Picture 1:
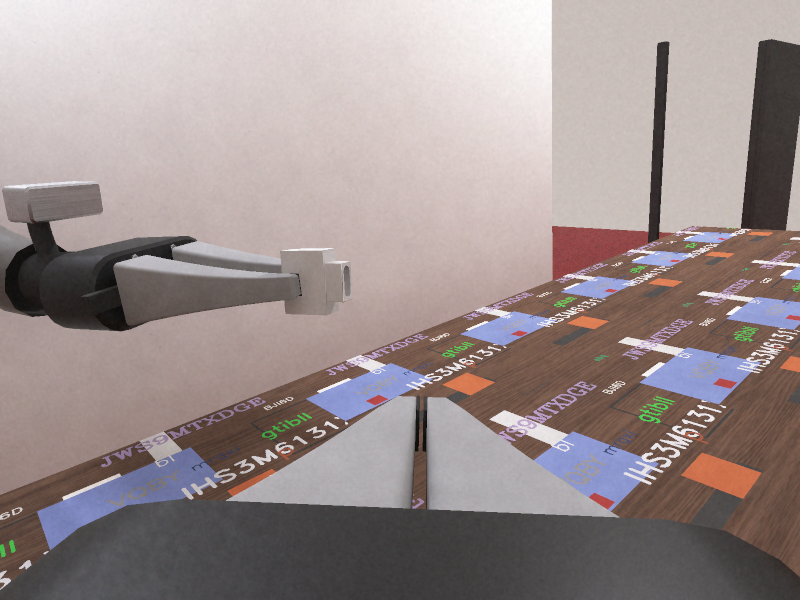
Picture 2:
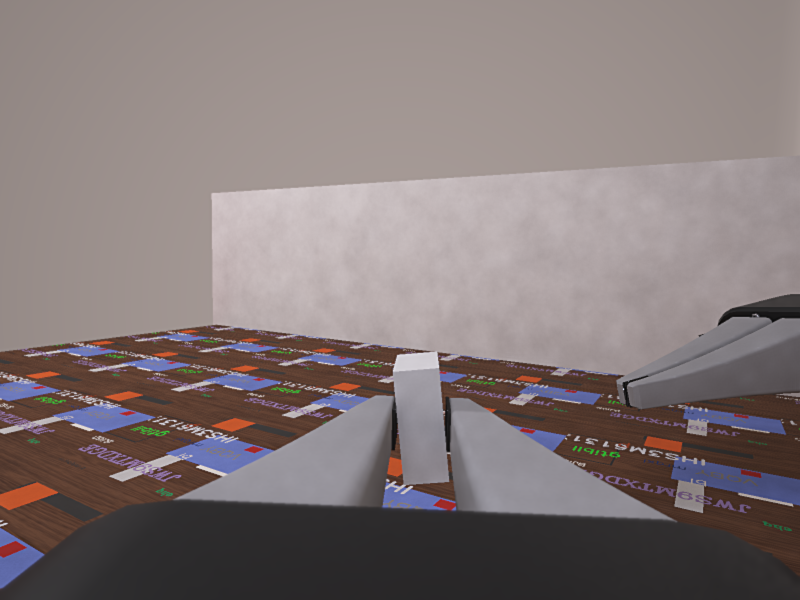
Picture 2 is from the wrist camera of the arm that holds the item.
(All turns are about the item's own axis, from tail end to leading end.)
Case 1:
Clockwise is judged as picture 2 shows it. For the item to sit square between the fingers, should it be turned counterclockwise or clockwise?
Clockwise

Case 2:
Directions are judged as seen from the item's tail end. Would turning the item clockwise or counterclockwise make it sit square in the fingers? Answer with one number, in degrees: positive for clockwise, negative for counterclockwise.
6.5

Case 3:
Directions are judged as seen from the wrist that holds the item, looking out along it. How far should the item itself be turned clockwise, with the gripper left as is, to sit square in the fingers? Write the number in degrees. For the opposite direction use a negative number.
6.5

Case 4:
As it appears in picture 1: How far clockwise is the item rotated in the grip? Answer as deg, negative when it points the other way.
6.5
